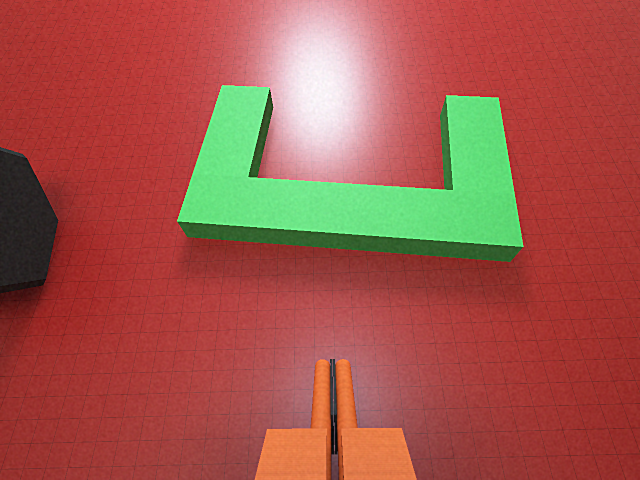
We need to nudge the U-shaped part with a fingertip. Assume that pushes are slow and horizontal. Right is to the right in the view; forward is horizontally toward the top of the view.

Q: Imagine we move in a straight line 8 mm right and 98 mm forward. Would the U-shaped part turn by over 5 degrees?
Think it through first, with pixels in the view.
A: The push goes from [332, 374] to [345, 180].
In the view, it goes mostly up.
The center of mass is at [349, 181].
The push's line passes through the center of mass.
Pushing up, through the center of mass, slides it with almost no turn.
Answer: No.
